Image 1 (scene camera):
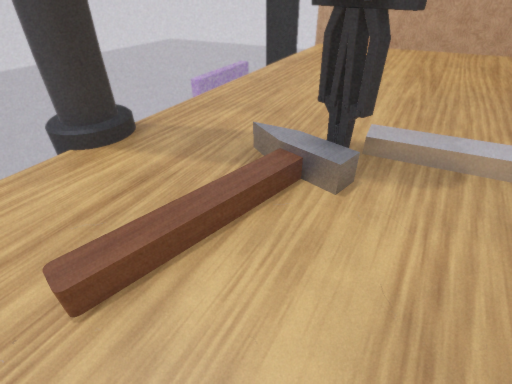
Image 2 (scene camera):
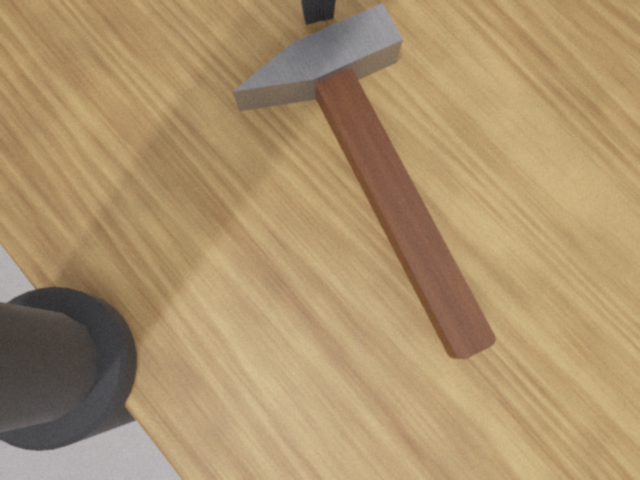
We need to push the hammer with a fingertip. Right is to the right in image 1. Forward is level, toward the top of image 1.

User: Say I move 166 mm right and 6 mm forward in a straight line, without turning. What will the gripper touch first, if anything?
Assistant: The solid steel bar
